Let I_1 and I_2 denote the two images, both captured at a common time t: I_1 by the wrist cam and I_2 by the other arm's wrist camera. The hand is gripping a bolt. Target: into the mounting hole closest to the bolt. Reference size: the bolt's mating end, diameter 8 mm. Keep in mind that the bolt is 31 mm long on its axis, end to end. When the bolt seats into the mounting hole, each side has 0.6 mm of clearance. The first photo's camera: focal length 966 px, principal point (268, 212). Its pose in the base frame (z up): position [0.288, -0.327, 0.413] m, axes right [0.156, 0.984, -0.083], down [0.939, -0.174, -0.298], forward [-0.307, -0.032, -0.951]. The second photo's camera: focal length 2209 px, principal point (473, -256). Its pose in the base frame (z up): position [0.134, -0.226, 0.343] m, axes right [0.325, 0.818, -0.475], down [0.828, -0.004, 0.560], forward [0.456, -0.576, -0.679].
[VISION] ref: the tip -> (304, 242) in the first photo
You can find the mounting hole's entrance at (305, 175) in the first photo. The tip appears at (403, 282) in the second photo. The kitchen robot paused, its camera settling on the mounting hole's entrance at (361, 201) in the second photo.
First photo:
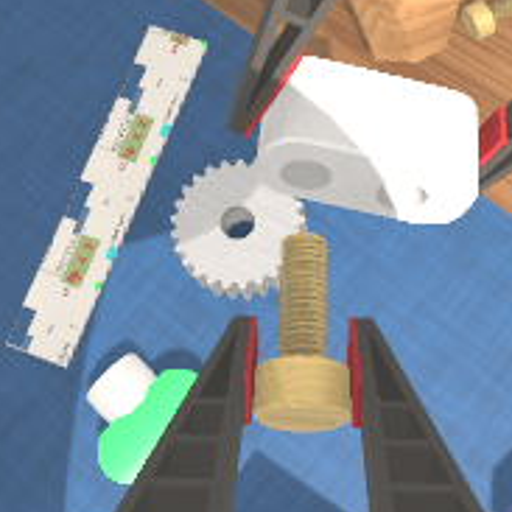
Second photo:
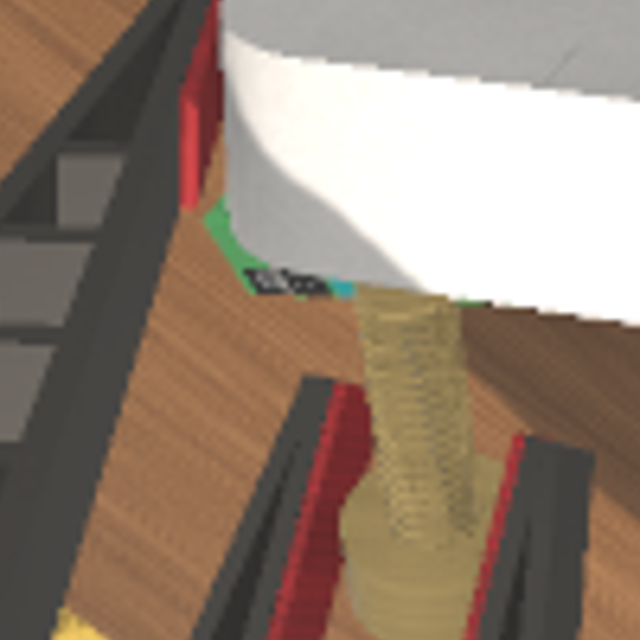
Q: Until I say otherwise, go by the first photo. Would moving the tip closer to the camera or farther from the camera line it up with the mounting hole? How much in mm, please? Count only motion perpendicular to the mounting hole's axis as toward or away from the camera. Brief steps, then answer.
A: The first photo: tip at (304, 242), mounting hole at (305, 175)
The second photo: tip at (403, 282), mounting hole at (361, 201)
Let g be the gap along the axis, d the offset away from the first photo's camera, and s the offset to the right in the first photo
s ≈ 0.9 mm
In the first photo it looks 11.3 mm out along the axis: 0.83 g + 0.55 d = 11.3
In the second photo it looks 6.2 mm out along the axis: 0.82 g - 0.51 d + 0.27 s = 6.2
Solving: g = 10.3 mm, d = 4.9 mm
Answer: 4.9 mm closer
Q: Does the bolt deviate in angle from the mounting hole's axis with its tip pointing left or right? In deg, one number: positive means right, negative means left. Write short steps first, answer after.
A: Tip at (304, 242)
30 mm back along its center line: (301, 414)
If it were straight, that would be at (286, 410)
The difference has a component of 15.4 px right
At about 6.44 px/mm, that's 15.4 / 6.44 = 2.4 mm
Its rear end leans asin(2.4 / 30) = 5° that way, so its tip points left
Answer: -5
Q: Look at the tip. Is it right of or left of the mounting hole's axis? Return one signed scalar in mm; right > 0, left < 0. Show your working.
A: Tip at (304, 242), mounting hole at (305, 175)
Gap along the axis ≈ 10.3 mm
Pushed straight in, it lands at (309, 191)
Its miss has a component of 5.0 px right
Scale that way ≈ 5.75 px/mm
Offset = 5.0 / 5.75 = 0.9 mm
Answer: +0.9
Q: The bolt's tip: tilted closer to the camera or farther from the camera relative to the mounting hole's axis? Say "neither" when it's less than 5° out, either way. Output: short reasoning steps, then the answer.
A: If it were straight, the bolt would be seen about 61° from end-on
It's seen about 64° from end-on
Its rear end leans 64 - 61 = 3° farther from the camera, so its tip points closer to the camera
Answer: neither
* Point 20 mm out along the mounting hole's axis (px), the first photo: (295, 278)
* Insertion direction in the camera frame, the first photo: [0.11, -0.85, 0.51]
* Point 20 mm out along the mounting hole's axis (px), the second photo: (366, 420)
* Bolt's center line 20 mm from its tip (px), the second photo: (429, 484)
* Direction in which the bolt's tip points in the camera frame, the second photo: [-0.09, -0.91, -0.41]
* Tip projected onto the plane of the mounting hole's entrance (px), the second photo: (402, 168)
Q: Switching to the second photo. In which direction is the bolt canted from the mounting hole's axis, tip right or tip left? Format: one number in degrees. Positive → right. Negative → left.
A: -5
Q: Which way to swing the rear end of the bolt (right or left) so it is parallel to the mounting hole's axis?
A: Left
